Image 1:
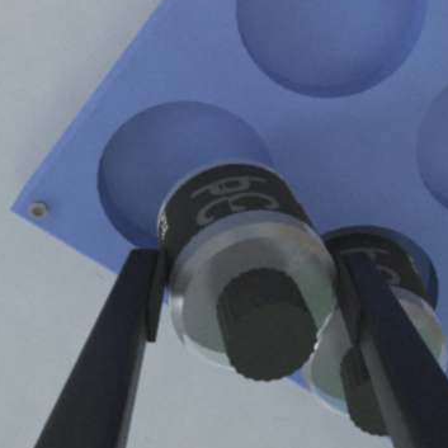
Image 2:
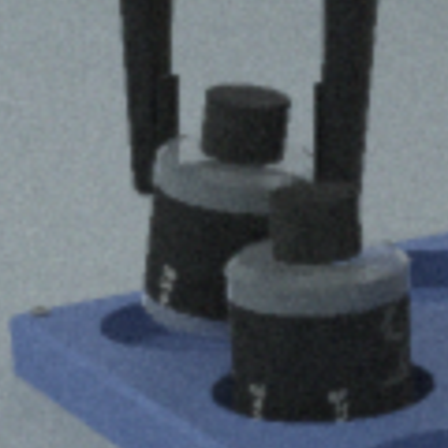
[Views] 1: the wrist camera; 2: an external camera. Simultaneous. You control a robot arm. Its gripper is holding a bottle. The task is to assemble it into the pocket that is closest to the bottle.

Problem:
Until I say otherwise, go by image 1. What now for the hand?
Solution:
Tilt the bottle's tail end 10° left, pivoting on its leading end. Move the bottle 10 mm left and 7 mm toward the camera. Then push it straight in.
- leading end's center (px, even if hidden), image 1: [227, 219]
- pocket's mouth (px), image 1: [187, 184]
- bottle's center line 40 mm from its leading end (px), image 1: [263, 318]
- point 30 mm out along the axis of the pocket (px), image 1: [179, 250]
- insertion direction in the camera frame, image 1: [-0.05, -0.35, 0.94]
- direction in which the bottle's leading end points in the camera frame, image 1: [-0.23, -0.33, 0.92]
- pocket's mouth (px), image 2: [199, 319]
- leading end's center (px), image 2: [223, 317]
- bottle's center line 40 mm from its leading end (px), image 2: [244, 131]
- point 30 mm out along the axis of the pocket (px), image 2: [190, 182]
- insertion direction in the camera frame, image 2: [0.08, 0.94, 0.34]
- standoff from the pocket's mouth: 4 mm
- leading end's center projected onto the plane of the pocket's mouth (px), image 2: [224, 333]
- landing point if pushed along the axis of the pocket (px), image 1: [227, 212]
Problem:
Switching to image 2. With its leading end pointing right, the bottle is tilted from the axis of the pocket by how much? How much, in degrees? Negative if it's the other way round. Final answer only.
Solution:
-9
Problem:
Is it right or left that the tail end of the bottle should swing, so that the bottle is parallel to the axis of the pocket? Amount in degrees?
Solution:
left, 9°
